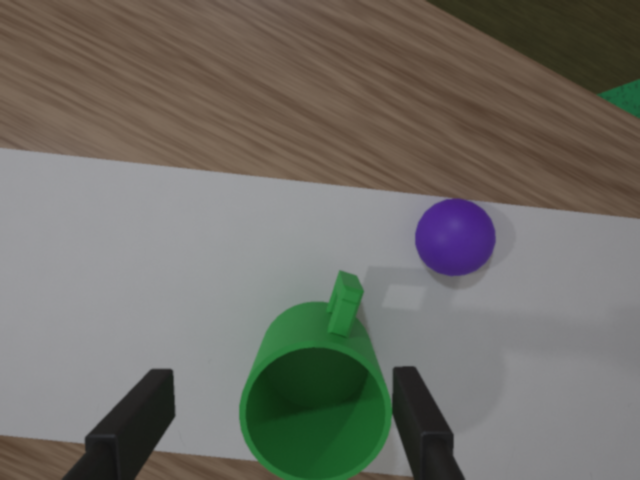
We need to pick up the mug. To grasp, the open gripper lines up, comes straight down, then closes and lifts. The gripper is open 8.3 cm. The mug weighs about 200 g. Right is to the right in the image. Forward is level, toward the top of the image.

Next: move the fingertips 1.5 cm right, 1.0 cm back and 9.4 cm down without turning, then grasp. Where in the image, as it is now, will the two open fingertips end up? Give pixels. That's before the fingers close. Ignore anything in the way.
[253, 334] and [388, 333]

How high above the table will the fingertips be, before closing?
3.6 cm

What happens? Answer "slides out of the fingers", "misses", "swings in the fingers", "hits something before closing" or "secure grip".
secure grip
